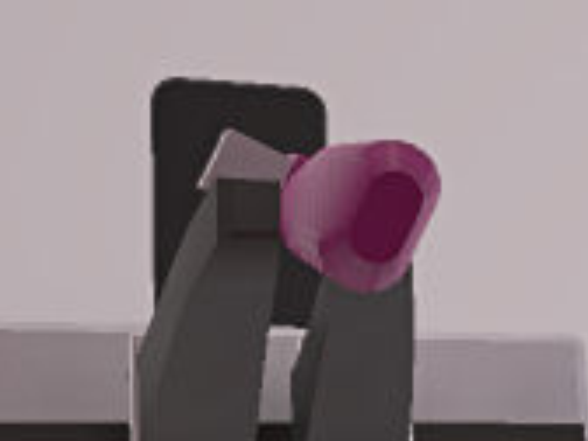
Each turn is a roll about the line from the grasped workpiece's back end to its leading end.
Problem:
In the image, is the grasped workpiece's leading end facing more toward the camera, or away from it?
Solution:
toward
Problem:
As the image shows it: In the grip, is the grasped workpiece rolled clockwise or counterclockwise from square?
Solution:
clockwise
